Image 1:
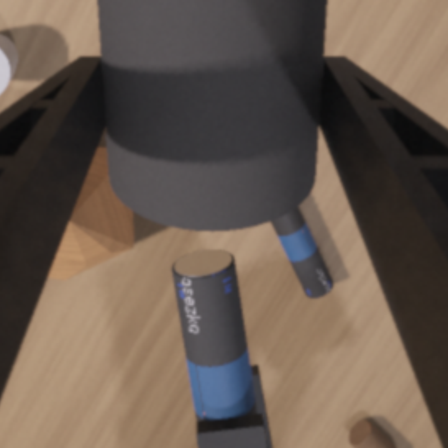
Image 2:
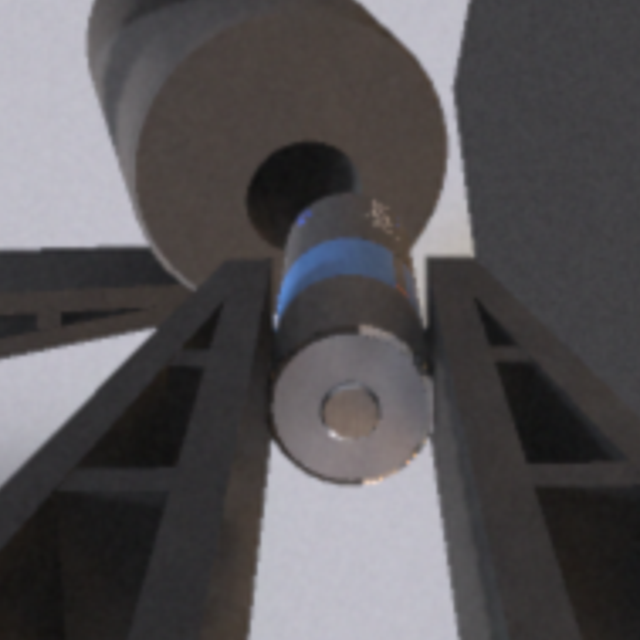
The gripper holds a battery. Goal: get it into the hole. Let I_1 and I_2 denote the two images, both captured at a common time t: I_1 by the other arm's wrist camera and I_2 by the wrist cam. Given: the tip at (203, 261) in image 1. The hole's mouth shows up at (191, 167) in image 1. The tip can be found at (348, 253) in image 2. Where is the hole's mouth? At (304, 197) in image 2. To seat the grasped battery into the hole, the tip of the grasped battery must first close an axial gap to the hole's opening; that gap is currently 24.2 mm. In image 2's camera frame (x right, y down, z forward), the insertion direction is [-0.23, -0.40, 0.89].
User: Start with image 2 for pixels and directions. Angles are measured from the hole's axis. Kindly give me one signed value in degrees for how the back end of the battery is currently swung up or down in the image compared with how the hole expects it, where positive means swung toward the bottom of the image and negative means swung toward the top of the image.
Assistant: -8°

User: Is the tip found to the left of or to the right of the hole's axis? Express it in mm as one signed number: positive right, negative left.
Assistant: -0.2

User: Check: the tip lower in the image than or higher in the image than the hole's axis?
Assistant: Higher

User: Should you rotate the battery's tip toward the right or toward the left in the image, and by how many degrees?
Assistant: Toward the left, 14°

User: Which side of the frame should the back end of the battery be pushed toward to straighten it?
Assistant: Right
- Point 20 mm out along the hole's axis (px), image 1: (192, 245)
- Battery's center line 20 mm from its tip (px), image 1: (215, 344)
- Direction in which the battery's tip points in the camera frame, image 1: [-0.14, -0.98, -0.16]
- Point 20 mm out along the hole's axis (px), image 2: (341, 256)
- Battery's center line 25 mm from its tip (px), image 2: (349, 318)
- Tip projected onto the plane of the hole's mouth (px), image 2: (303, 182)
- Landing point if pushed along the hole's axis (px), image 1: (202, 167)
